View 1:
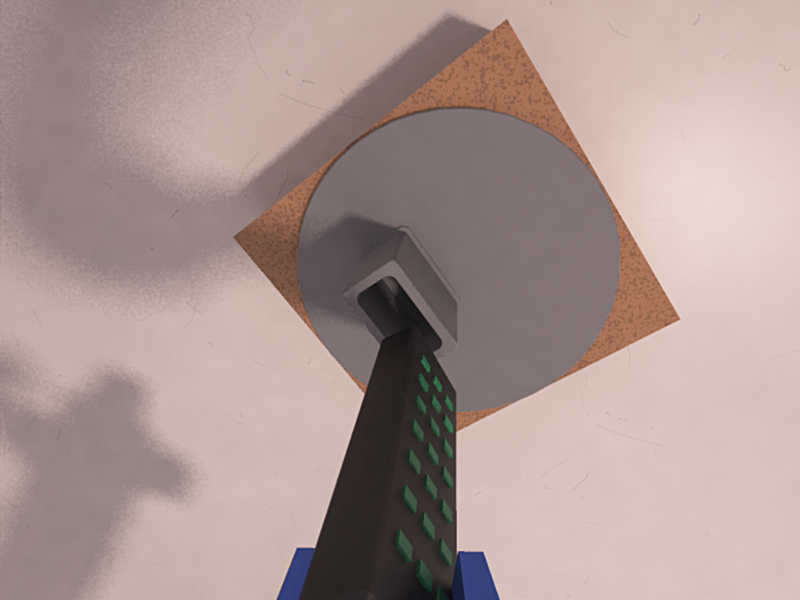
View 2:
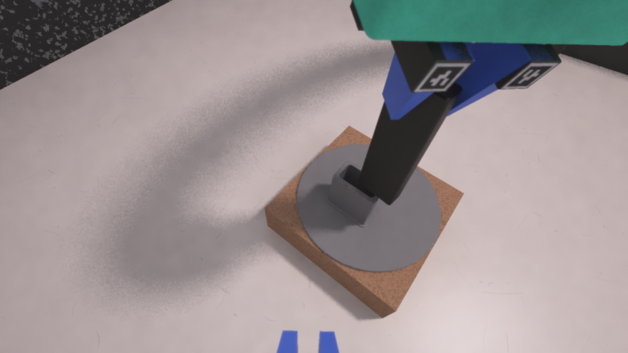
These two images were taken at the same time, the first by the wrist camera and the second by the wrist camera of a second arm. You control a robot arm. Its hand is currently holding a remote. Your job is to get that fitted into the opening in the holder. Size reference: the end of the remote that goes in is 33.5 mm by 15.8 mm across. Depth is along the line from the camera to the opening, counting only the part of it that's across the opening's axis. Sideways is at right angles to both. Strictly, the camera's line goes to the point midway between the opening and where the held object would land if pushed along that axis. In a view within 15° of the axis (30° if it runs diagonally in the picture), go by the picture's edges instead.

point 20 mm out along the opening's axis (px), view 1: (393, 346)
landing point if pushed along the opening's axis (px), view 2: (375, 193)
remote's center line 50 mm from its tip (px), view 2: (396, 147)
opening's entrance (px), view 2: (360, 180)

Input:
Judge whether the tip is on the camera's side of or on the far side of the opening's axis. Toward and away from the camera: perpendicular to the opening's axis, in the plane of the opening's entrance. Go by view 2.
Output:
camera's side

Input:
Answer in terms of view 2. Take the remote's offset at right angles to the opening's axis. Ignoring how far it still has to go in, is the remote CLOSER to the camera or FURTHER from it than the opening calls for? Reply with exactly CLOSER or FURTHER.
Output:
CLOSER
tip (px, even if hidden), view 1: (419, 367)
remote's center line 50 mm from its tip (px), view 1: (406, 456)
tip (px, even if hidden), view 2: (378, 188)
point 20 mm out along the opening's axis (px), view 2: (365, 166)

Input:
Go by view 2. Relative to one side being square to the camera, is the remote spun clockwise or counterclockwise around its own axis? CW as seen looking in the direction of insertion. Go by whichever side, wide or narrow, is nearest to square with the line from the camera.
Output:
clockwise
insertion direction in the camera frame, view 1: [0.12, -0.39, 0.92]
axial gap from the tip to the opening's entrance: 8.0 mm

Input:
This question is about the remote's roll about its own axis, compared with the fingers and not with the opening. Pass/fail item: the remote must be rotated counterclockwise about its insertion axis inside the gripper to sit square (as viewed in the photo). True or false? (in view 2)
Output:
False

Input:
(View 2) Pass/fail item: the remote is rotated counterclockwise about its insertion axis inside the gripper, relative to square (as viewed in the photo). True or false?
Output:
True

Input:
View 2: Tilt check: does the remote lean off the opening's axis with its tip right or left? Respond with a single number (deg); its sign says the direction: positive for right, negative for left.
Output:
1
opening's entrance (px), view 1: (399, 321)

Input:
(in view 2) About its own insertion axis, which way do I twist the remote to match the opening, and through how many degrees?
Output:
Counterclockwise, through 7 degrees.

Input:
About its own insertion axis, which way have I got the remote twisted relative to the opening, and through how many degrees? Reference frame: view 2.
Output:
Clockwise, through 7 degrees.

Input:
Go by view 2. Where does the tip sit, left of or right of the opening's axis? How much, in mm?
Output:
right, 15.9 mm
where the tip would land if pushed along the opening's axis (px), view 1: (420, 357)
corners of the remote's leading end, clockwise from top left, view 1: (382, 341), (415, 325), (455, 393), (423, 406)

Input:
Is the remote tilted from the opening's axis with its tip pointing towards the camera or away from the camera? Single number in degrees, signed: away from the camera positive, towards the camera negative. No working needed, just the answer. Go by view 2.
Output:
-1

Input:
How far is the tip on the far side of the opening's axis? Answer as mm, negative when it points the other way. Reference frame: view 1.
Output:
13.5

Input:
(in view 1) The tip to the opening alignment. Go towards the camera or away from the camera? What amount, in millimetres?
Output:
towards, 13.5 mm
